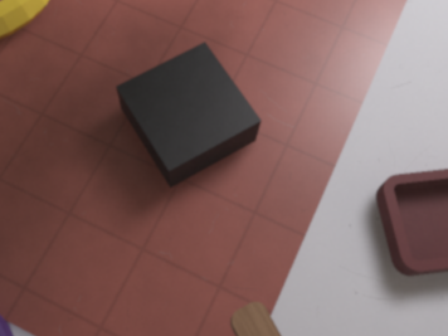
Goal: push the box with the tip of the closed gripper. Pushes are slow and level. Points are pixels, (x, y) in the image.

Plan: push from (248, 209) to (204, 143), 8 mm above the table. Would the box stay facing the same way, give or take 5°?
Yes

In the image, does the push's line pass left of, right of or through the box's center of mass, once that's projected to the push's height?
Through it

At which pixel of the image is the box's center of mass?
(187, 114)

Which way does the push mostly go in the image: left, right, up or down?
up
